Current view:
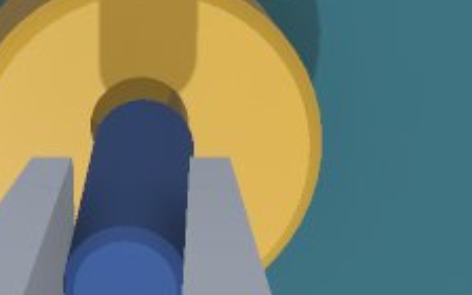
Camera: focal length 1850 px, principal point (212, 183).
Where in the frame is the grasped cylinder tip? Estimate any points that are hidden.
(144, 145)

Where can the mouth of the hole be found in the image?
(139, 124)

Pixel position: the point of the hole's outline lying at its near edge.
(122, 80)

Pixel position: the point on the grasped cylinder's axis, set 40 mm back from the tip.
(128, 265)

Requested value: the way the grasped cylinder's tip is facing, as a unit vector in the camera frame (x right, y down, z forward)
[0.00, -0.29, 0.96]

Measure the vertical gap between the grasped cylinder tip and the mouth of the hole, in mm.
10.2 mm

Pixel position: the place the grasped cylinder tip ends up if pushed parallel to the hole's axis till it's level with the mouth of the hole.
(134, 119)

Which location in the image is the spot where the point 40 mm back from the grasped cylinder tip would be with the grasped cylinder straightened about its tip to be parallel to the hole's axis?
(194, 275)

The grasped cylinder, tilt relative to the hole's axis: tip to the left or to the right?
right

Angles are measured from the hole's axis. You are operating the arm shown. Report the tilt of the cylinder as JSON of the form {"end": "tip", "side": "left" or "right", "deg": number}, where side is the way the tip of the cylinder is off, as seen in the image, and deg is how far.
{"end": "tip", "side": "right", "deg": 8}

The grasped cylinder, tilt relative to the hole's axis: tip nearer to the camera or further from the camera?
further
